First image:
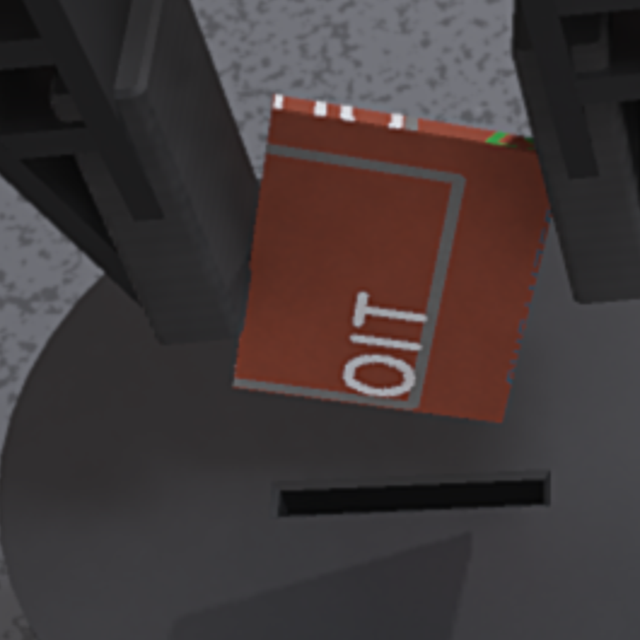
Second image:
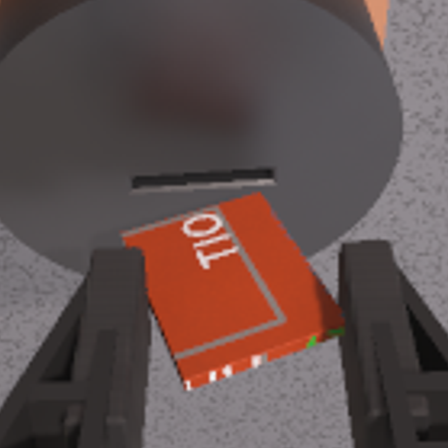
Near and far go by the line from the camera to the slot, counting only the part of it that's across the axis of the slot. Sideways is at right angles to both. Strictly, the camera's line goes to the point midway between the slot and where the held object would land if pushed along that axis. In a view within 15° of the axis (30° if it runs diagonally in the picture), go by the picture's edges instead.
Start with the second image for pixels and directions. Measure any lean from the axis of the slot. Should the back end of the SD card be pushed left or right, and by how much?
Left, 17°
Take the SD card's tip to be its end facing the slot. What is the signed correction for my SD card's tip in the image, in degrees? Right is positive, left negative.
17°
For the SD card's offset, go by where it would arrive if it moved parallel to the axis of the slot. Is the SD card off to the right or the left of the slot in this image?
The left
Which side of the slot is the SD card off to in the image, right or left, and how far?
Left, 2.1 mm
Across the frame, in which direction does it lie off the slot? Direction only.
left
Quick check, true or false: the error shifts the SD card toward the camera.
True
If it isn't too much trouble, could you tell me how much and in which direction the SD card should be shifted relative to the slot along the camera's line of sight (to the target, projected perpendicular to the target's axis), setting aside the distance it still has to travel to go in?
3.4 mm away from the camera
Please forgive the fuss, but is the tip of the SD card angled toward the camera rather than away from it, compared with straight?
No
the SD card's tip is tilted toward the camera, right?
no
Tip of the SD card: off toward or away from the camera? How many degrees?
Away, 11°
